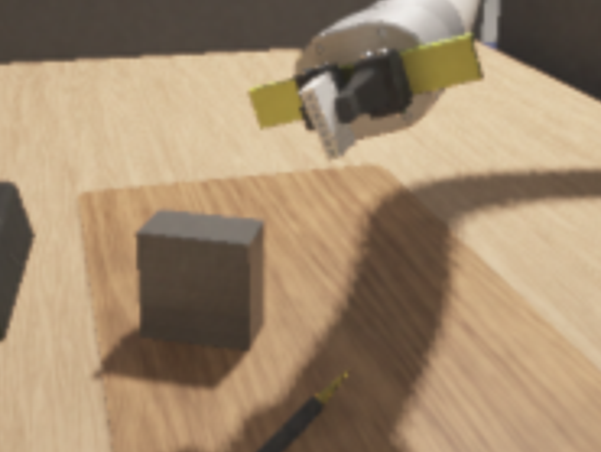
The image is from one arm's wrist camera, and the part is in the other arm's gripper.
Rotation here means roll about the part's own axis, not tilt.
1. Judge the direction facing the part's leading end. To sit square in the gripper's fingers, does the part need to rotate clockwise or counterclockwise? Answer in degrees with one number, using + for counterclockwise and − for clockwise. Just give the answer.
-5.1
